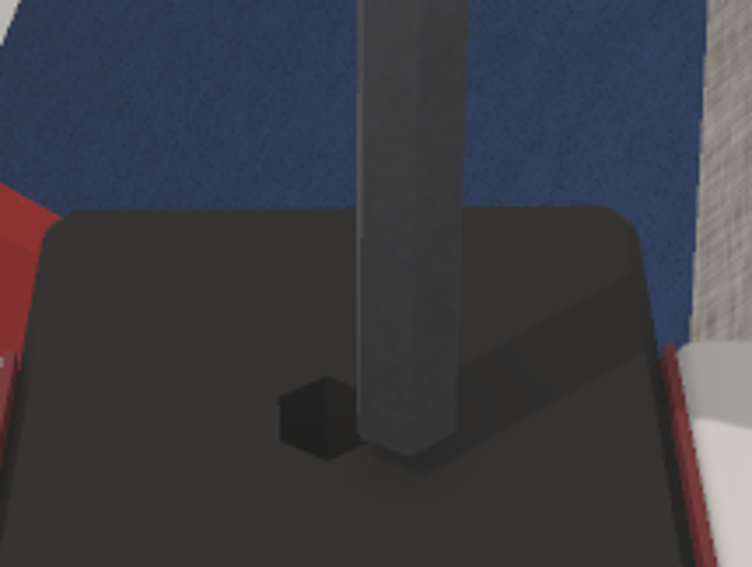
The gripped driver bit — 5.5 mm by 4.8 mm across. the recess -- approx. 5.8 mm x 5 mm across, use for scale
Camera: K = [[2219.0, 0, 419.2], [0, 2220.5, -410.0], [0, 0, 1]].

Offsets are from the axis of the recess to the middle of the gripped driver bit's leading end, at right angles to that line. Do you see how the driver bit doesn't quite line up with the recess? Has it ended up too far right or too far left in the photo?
It's ended up too far right.

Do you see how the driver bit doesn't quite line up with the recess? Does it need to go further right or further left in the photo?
It needs to go further left.

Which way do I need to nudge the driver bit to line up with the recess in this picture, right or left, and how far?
Left, 4 mm

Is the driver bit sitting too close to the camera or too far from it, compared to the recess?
Too close

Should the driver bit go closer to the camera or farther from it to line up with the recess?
Farther

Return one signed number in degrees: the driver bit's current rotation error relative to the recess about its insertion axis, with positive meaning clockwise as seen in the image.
-4

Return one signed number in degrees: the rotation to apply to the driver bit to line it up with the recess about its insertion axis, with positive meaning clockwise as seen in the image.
4
